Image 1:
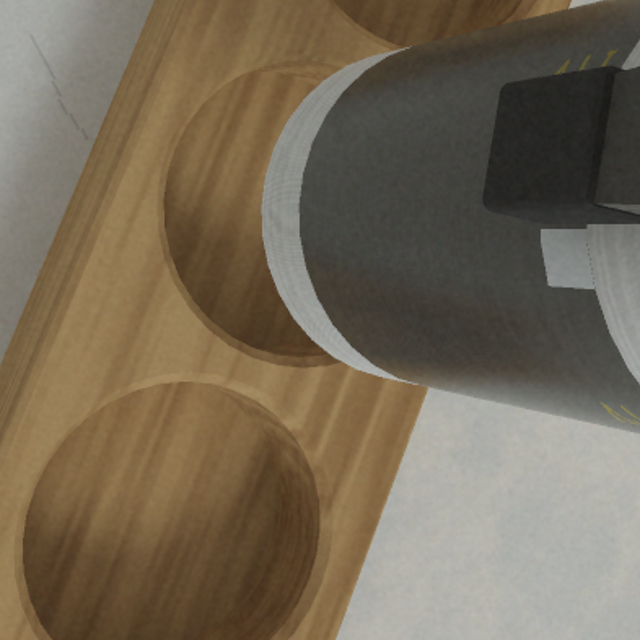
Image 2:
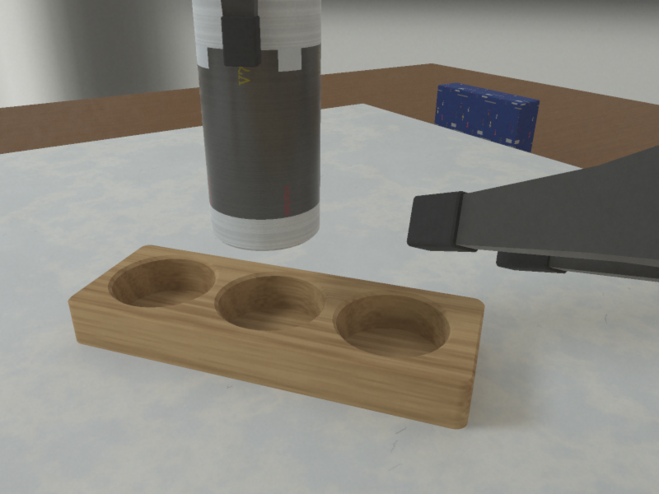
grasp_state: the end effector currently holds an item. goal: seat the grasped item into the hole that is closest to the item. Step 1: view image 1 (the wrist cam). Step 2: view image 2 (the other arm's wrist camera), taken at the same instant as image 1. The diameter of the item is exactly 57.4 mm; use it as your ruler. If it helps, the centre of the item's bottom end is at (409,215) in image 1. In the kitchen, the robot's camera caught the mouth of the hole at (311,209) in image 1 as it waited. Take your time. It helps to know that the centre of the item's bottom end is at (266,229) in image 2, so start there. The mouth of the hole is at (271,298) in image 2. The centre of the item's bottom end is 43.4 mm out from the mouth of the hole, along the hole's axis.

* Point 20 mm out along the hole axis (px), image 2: (270,267)
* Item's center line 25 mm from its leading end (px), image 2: (264,184)
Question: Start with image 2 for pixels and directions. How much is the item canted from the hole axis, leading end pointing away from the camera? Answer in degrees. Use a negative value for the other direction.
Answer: 0
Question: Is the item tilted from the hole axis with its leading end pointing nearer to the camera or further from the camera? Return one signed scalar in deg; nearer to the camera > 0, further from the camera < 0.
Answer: 0
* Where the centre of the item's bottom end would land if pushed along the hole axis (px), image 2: (269,298)
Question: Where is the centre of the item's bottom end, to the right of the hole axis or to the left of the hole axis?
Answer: Left
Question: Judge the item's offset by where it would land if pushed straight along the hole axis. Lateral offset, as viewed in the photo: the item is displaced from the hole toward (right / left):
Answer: Left
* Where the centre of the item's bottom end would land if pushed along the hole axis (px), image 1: (310,216)
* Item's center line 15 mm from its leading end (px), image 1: (451,215)
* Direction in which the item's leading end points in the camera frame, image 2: [-0.01, 0.89, 0.45]
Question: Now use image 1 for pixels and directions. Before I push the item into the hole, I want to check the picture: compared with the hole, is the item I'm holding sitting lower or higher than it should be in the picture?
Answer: lower
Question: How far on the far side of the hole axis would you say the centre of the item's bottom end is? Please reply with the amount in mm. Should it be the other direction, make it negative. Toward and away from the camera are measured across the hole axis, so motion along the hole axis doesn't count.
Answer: -0.2
